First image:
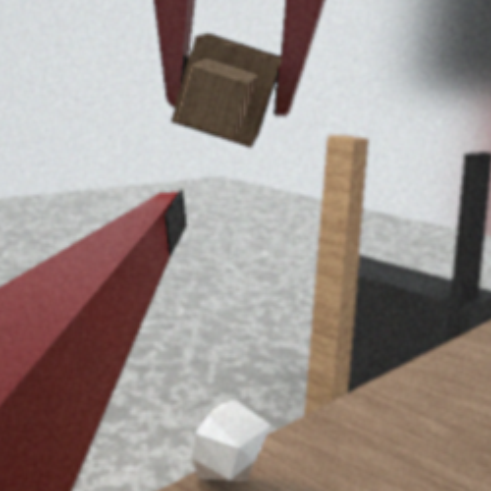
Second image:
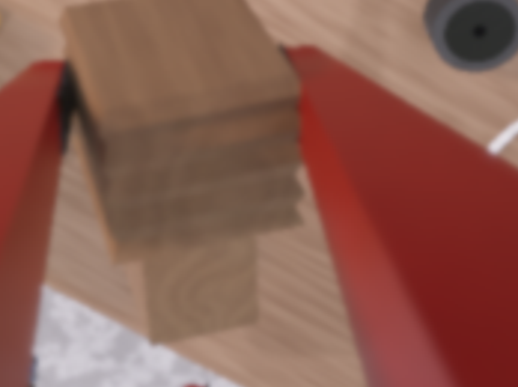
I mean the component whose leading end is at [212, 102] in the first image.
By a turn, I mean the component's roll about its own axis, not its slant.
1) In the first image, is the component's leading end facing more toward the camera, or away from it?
toward

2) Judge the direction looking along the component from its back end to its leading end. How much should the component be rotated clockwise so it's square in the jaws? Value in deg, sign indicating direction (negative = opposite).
13.4

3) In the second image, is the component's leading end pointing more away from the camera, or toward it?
away

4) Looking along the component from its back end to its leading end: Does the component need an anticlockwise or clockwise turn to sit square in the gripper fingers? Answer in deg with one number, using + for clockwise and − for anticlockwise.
13.4

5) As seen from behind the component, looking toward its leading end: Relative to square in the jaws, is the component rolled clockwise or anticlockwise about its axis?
anticlockwise
